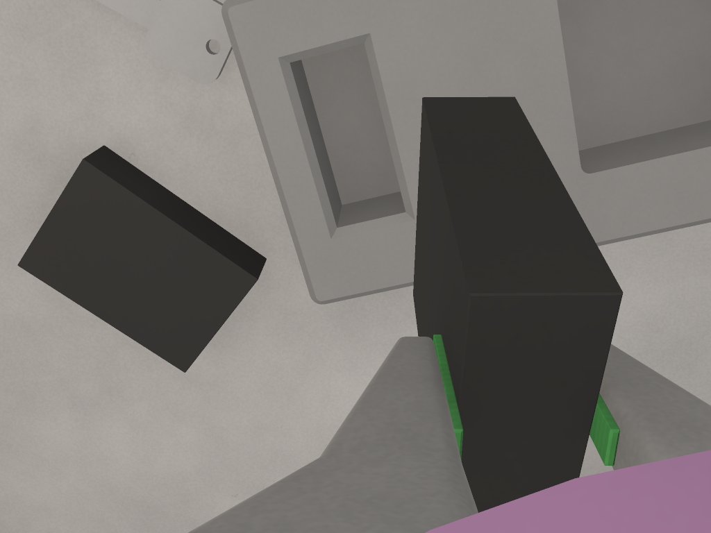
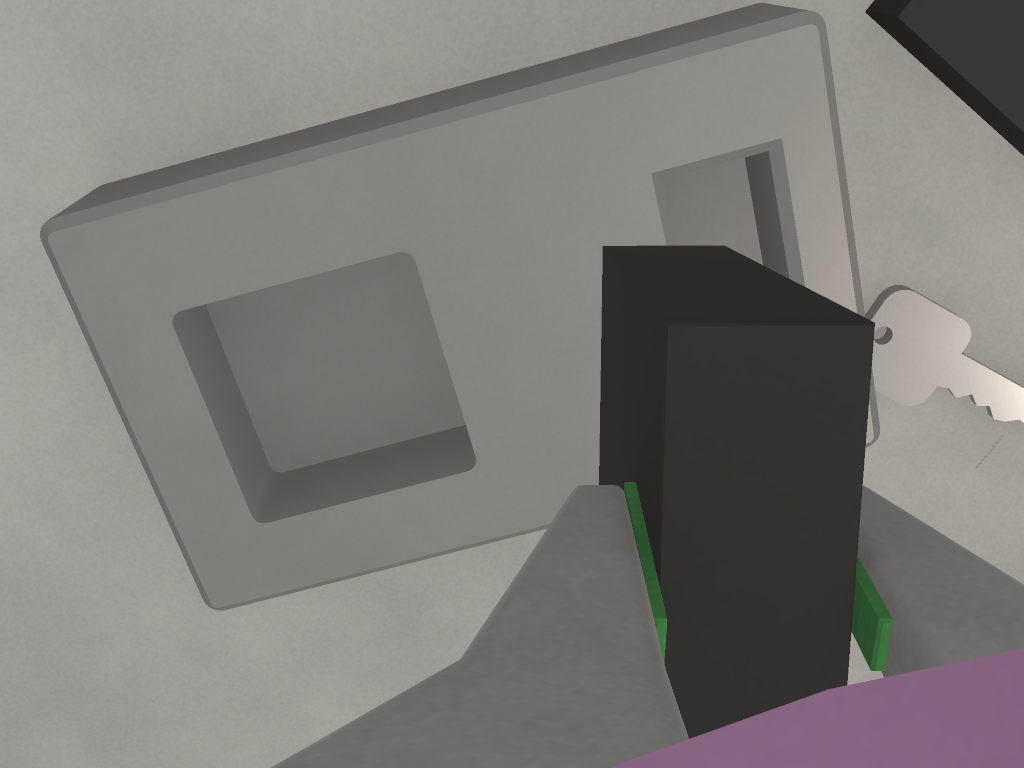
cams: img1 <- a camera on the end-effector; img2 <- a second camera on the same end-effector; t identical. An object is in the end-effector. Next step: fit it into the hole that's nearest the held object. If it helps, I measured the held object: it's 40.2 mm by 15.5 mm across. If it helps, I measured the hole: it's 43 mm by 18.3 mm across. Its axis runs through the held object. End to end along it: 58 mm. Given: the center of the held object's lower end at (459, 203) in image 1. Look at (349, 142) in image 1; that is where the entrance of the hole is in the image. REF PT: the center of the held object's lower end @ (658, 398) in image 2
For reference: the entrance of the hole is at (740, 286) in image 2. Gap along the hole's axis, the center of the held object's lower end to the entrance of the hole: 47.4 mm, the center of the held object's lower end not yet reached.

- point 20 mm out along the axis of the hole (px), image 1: (343, 163)
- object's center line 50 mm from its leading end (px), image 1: (509, 390)
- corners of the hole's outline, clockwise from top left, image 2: (665, 181), (772, 152), (808, 382), (711, 407)
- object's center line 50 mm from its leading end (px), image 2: (736, 539)
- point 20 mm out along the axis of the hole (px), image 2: (772, 323)
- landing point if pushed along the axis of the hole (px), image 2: (609, 290)
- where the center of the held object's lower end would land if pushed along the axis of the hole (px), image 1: (444, 141)

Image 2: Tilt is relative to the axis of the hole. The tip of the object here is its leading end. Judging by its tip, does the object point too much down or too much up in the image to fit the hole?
down

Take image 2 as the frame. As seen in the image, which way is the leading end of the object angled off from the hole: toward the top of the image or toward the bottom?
bottom

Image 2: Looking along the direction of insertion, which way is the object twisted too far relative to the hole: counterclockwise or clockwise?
clockwise

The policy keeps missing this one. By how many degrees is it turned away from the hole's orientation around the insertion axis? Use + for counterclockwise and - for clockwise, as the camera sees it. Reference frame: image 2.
-15°

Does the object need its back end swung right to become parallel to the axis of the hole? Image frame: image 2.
yes

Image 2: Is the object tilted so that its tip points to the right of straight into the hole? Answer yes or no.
yes

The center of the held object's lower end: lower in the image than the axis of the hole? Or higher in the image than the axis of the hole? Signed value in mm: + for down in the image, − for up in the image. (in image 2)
0

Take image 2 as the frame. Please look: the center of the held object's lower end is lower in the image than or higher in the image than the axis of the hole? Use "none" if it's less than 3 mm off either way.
none
